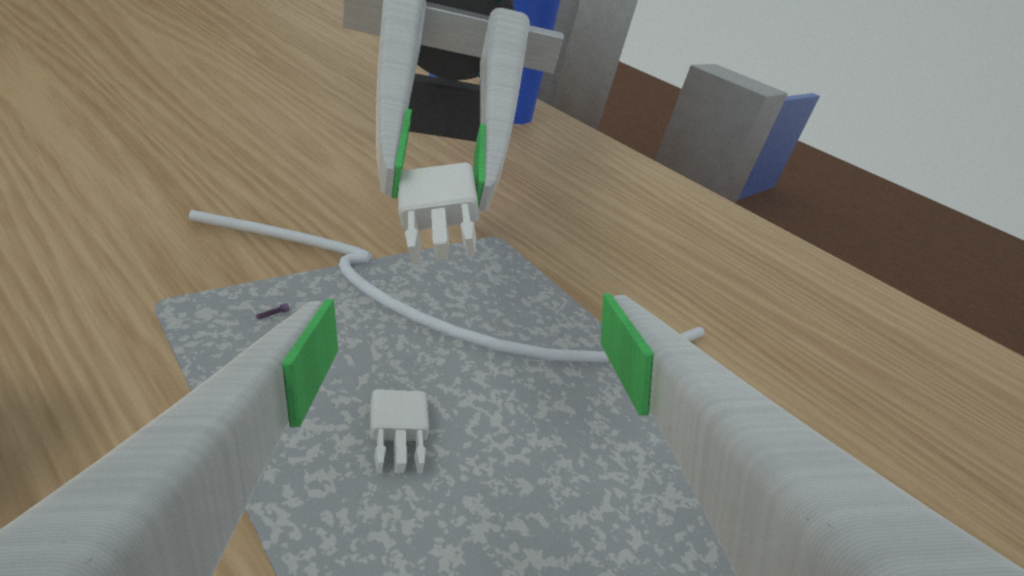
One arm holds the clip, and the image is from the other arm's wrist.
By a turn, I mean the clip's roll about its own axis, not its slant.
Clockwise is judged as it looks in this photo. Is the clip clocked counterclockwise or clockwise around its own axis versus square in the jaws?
counterclockwise
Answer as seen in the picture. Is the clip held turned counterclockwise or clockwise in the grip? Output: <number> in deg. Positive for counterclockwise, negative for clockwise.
17
